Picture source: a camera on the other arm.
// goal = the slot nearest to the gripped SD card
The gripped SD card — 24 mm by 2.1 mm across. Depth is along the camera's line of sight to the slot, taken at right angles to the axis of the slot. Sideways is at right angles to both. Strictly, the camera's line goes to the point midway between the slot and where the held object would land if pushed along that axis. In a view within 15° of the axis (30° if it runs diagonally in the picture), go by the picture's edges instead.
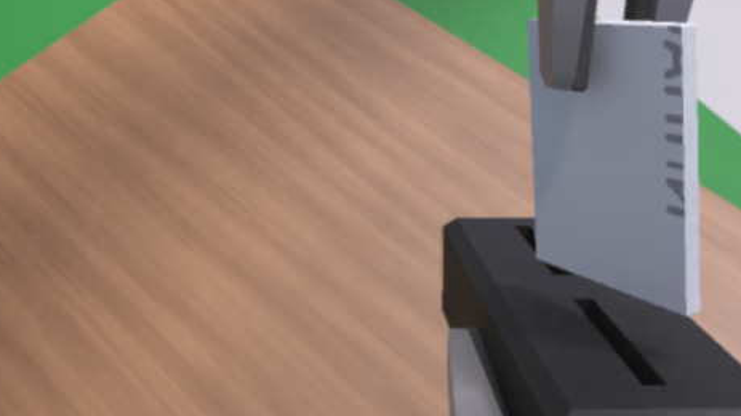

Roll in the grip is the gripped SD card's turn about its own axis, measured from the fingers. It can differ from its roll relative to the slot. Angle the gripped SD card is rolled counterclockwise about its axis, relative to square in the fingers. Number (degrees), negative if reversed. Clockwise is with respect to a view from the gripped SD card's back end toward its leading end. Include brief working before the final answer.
Across its leading end, its midline runs from [604, 286] to [616, 282]
Square in the fingers, that would run from [601, 284] to [619, 283]
So it's rolled about 27° counterclockwise
Final answer: 27
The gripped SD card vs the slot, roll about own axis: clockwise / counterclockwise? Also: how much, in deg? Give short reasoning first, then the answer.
Across its leading end, its midline runs from [604, 286] to [616, 282]
Matched to the slot, that would run from [601, 284] to [619, 283]
So it's rolled about 27° counterclockwise
Final answer: Counterclockwise, 27°
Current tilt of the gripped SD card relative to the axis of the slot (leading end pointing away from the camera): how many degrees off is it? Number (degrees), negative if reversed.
1
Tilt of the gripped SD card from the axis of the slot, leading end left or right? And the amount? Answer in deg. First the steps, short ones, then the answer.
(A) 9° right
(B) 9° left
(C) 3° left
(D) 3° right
Leading end at [610, 284]
30 mm back along its center line: [603, 38]
If it were straight, that would be at [619, 37]
The difference has a component of 15.4 px left
At about 9.07 px/mm, that's 15.4 / 9.07 = 1.7 mm
Its back end leans asin(1.7 / 30) = 3° that way, so its leading end points right
Final answer: D
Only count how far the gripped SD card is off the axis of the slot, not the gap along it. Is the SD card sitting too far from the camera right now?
Yes
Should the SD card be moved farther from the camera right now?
No
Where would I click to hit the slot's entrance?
[614, 336]
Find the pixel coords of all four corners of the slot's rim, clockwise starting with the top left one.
[572, 298], [592, 298], [668, 385], [642, 385]
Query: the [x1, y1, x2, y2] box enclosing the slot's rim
[572, 298, 668, 385]
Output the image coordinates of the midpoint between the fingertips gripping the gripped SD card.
[600, 92]
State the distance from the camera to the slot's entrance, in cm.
11.6 cm
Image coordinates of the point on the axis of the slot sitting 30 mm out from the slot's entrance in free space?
[623, 85]
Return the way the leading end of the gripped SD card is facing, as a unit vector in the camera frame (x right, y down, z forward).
[0.07, 0.99, 0.13]
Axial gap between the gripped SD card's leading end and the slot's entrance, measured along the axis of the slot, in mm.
5.1 mm
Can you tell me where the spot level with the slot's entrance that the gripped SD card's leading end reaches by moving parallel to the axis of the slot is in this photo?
[609, 324]
